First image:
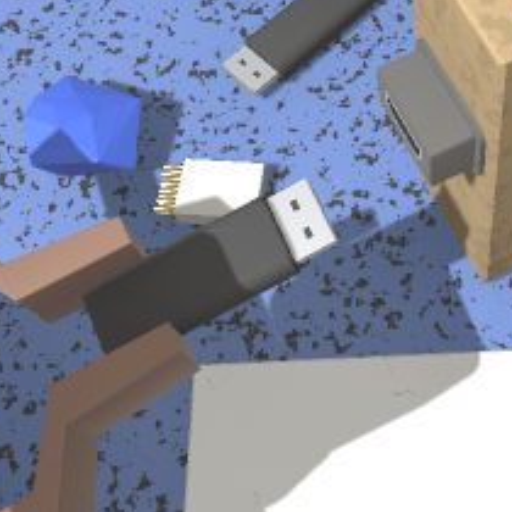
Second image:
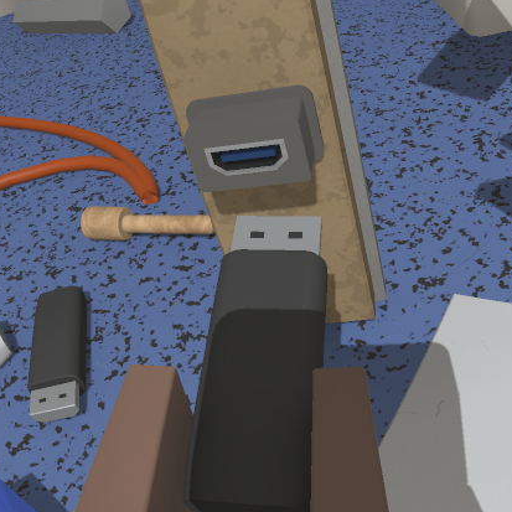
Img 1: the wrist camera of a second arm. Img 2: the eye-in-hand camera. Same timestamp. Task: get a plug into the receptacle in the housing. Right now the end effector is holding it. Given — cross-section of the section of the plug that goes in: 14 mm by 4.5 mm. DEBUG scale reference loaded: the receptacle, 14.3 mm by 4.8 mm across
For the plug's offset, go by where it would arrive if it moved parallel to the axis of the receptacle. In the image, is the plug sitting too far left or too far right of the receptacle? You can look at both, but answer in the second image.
Right
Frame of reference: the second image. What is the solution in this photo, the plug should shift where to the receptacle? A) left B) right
A
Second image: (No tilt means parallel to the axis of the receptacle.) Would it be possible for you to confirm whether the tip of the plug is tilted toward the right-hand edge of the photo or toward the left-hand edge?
It is tilted toward the left-hand edge.
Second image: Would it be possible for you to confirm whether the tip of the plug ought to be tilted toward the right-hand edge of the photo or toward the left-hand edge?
It ought to be tilted toward the right-hand edge.
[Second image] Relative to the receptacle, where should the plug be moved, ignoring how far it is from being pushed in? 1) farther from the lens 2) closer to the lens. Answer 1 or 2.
1
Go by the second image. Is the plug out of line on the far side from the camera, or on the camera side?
On the camera side, 3.9 mm.
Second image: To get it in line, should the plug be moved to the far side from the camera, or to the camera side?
To the far side from the camera, 3.9 mm.
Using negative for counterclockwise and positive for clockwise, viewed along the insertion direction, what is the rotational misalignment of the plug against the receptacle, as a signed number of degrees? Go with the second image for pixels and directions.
+8°
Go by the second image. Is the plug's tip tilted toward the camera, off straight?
Yes.
